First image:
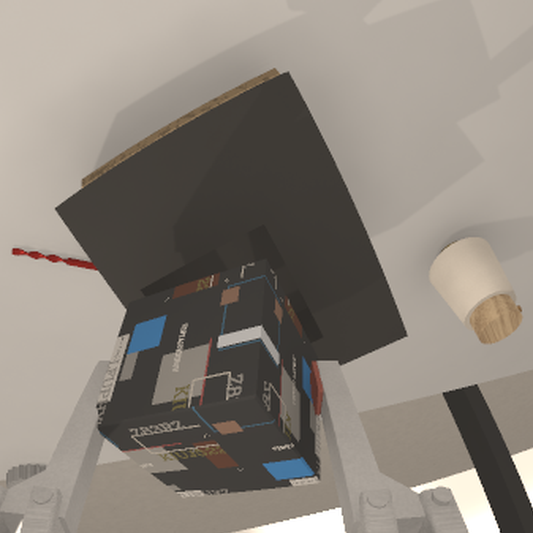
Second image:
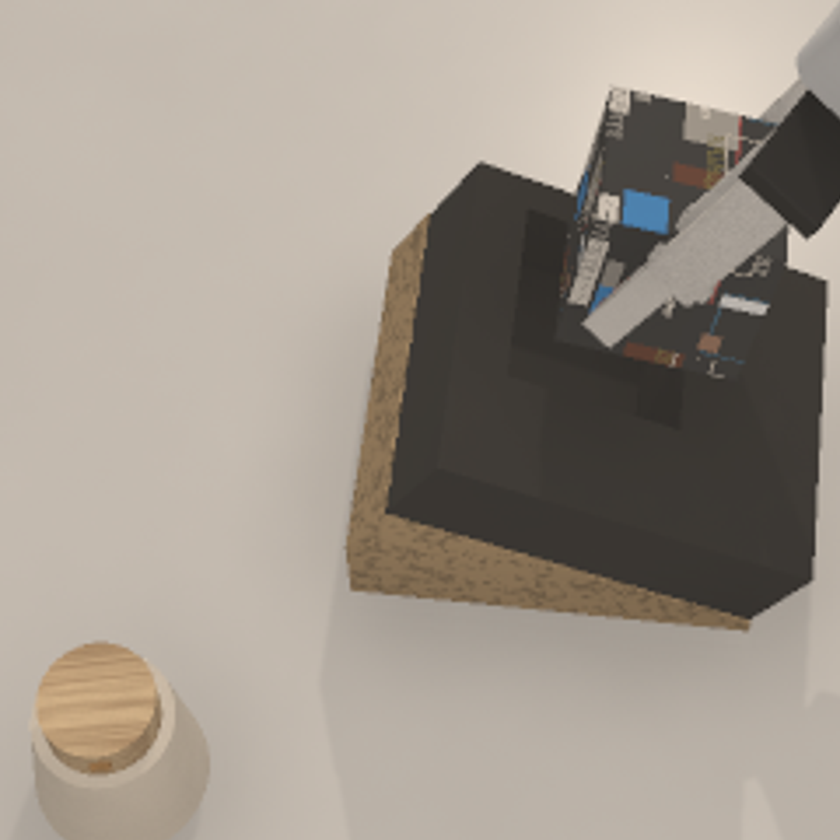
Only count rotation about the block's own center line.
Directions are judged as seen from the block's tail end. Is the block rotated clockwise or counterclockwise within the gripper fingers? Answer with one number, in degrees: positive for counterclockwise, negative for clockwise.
25

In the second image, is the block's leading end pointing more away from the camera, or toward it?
Away

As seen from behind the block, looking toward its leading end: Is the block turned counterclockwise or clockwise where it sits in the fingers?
Counterclockwise
